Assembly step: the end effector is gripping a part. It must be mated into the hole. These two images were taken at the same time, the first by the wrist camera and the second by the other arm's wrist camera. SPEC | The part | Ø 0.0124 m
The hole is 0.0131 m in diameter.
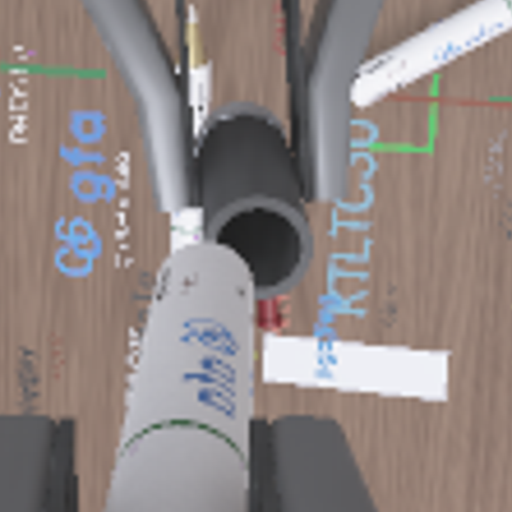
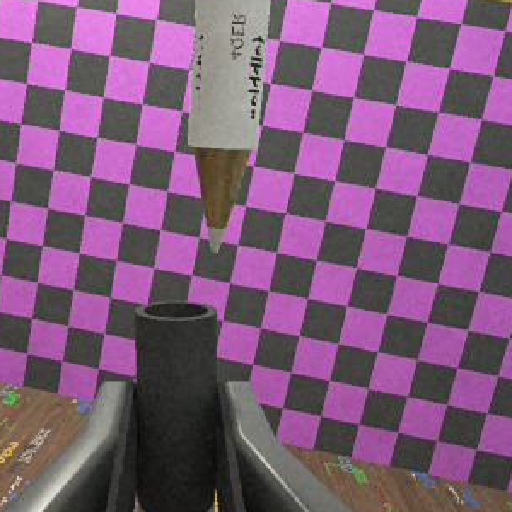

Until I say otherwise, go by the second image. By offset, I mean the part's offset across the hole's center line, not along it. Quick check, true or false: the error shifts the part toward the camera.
True
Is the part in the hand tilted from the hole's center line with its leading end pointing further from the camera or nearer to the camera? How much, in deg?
further, 7°
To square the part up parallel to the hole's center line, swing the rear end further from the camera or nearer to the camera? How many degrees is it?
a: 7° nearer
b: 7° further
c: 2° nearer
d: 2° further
b
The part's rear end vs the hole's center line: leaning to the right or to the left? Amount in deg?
right, 3°
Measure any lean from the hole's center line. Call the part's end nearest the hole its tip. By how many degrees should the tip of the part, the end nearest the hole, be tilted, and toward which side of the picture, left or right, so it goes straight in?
3° to the right
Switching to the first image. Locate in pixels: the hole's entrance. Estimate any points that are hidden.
[257, 248]
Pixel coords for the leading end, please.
[209, 246]
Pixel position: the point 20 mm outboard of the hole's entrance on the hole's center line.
[266, 305]
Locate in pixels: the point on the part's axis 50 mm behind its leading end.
[194, 375]
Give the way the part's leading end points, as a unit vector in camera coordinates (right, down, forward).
[0.09, -0.17, 0.98]
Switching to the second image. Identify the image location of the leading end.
[214, 251]
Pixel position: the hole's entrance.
[176, 310]
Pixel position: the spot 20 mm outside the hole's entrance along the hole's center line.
[176, 211]
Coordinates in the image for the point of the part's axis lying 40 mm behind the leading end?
[231, 22]
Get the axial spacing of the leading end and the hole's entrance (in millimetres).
12.8 mm
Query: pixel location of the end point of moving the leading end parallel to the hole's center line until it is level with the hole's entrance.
[213, 317]
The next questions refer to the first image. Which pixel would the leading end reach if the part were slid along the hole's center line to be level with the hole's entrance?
[206, 213]
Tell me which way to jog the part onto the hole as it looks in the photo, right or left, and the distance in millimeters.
Right, 7.0 millimeters
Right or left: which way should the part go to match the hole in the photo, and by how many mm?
Right, 7.0 mm
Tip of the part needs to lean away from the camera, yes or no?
No
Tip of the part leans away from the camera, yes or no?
Yes
